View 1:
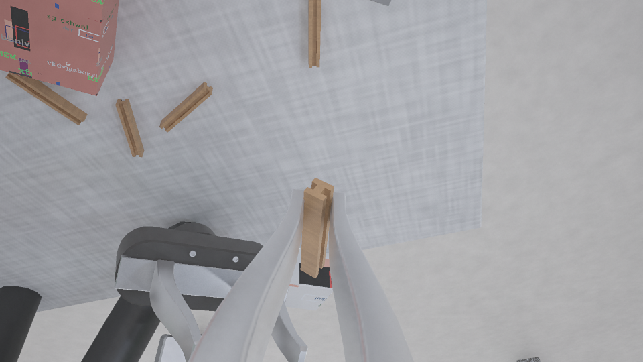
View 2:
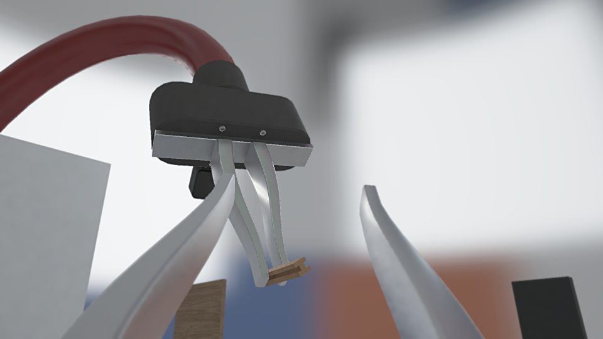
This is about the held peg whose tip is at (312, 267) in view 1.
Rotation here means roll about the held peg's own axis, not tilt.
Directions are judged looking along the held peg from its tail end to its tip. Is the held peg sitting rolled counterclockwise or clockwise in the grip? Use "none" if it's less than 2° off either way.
clockwise
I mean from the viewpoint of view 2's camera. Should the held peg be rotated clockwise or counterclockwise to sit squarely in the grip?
clockwise
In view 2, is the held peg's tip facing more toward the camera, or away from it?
toward
